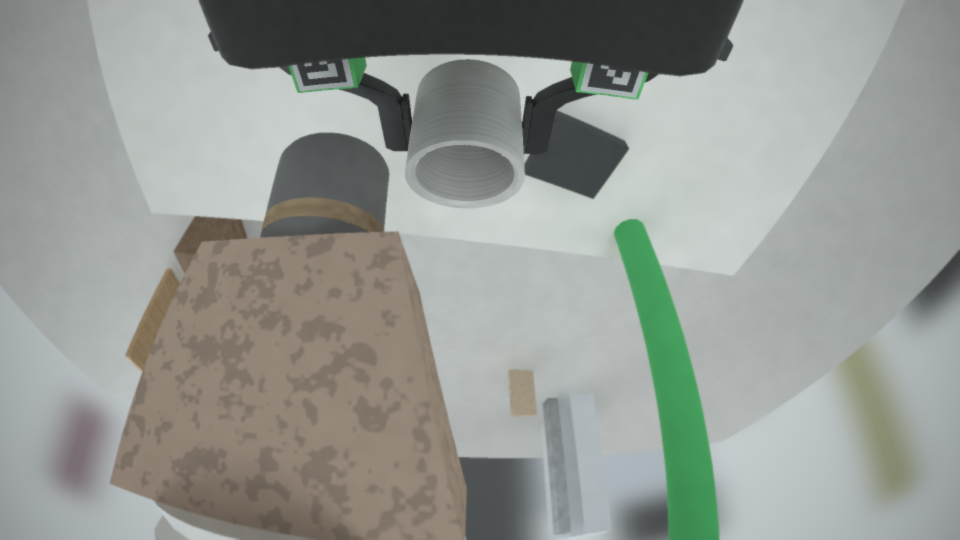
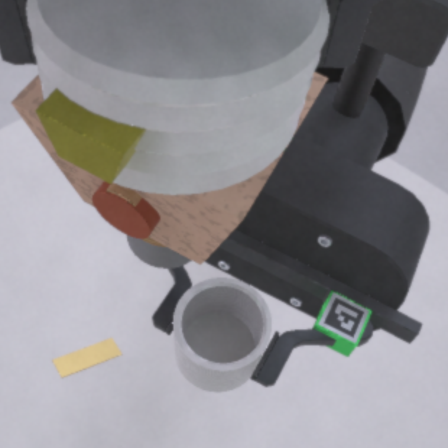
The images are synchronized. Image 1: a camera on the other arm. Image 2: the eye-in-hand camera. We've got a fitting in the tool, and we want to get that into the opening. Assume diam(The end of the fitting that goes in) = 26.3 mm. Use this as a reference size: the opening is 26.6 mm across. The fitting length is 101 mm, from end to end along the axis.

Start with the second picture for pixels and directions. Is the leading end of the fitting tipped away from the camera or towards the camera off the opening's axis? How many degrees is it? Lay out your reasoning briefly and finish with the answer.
If it were straight, the fitting would be seen about 29° from end-on
It's seen about 28° from end-on
Its back end leans 29 - 28 = 1° towards the camera, so its leading end points away from the camera
Final answer: 1 deg away
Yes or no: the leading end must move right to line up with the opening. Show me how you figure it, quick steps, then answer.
Leading end at (166, 234), opening at (222, 322)
Gap along the axis ≈ 7.3 mm
Pushed straight in, it lands at (166, 244)
Its miss has a component of 59.1 px left
Scale that way ≈ 3.03 px/mm
Offset = 59.1 / 3.03 = 19.5 mm
Final answer: yes
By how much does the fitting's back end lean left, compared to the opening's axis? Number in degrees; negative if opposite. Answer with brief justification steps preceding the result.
Leading end at (166, 234)
50 mm back along its center line: (170, 142)
If it were straight, that would be at (161, 140)
The difference has a component of 9.7 px right
At about 3.91 px/mm, that's 9.7 / 3.91 = 2.5 mm
Its back end leans asin(2.5 / 50) = 3° that way, so its leading end points left
Final answer: -3
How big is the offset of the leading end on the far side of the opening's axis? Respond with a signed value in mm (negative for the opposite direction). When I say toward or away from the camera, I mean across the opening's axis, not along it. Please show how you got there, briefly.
The second picture: leading end at (166, 234), opening at (222, 322)
The first picture: leading end at (334, 167), opening at (464, 178)
Let g be the gap along the axis, d the offset away from the second picture's camera, and s the offset to the right in the second picture
s ≈ -19.5 mm
In the second picture it looks 25.2 mm out along the axis: 0.34 g + 0.93 d + 0.15 s = 25.2
In the first picture it looks -2.2 mm out along the axis: 0.82 g - 0.49 d - 0.28 s = -2.2
Solving: g = 7.2 mm, d = 27.6 mm
Final answer: 27.6
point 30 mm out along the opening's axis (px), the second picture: (229, 285)
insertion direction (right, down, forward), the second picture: [-0.01, 0.47, 0.88]
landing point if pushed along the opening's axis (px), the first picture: (340, 143)
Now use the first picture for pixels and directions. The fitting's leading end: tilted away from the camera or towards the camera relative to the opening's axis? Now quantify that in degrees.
1 deg away
